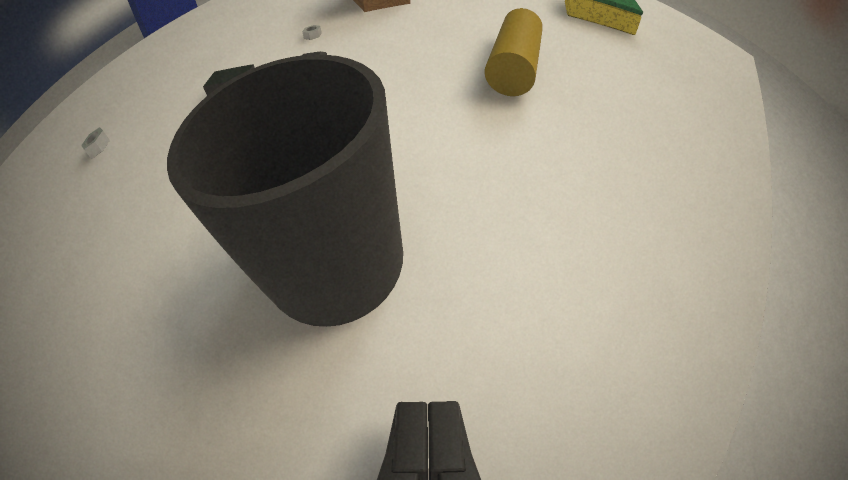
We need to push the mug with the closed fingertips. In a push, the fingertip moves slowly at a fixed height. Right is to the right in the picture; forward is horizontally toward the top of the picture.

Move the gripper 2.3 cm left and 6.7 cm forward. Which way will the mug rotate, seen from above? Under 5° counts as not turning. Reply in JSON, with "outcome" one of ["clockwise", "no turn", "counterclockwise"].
{"outcome": "counterclockwise"}

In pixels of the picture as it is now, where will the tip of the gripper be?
(372, 246)

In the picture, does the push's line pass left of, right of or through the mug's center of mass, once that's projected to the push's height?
Right of it
